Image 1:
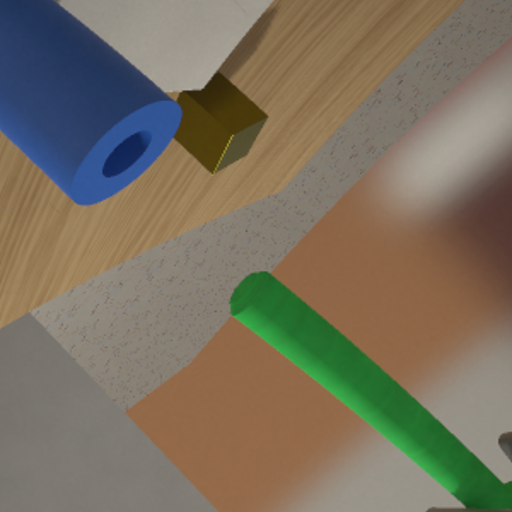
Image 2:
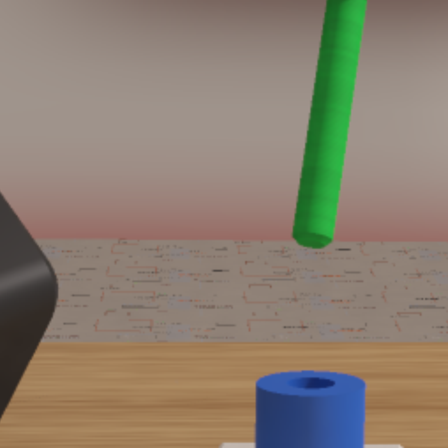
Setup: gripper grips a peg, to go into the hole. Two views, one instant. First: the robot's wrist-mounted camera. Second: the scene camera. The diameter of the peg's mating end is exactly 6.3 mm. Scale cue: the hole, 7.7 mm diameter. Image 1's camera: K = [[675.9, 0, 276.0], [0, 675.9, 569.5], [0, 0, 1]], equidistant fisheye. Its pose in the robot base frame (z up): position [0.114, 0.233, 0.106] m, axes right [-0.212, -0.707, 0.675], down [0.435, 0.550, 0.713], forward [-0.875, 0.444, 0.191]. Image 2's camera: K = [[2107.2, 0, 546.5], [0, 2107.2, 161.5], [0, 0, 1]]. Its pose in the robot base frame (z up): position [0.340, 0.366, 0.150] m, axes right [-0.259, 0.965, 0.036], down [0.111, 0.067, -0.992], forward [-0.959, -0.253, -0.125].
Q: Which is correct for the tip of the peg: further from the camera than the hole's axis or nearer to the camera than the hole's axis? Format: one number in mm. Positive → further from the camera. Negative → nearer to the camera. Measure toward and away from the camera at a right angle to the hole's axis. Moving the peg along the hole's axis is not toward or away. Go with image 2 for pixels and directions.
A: -3.6

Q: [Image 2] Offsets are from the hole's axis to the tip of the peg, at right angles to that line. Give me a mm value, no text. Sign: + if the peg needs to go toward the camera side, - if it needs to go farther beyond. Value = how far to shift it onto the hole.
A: -3.6
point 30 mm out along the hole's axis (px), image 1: (299, 326)
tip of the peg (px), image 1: (242, 287)

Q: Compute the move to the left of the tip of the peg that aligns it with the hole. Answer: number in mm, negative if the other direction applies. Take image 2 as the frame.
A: -0.4

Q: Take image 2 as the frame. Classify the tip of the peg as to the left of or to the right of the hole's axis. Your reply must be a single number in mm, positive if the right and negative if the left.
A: -0.4

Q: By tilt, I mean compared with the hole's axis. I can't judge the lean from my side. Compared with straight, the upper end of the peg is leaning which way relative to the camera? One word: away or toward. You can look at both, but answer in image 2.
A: away

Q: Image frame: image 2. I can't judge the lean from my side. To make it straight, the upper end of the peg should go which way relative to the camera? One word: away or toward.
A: toward
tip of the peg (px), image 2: (311, 244)
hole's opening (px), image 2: (311, 383)
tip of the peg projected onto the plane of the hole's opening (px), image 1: (109, 156)
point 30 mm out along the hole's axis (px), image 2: (315, 194)
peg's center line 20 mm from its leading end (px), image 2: (329, 122)
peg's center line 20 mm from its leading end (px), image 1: (364, 387)
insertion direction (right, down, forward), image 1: [-0.67, -0.71, -0.19]
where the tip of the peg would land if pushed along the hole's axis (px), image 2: (308, 388)
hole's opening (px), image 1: (127, 154)
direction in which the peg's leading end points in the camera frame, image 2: [-0.10, 0.94, -0.31]

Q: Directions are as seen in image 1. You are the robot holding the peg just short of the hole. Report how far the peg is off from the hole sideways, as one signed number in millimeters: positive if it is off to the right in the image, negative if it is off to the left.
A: -1.6 mm

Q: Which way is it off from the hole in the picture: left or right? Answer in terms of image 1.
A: Left
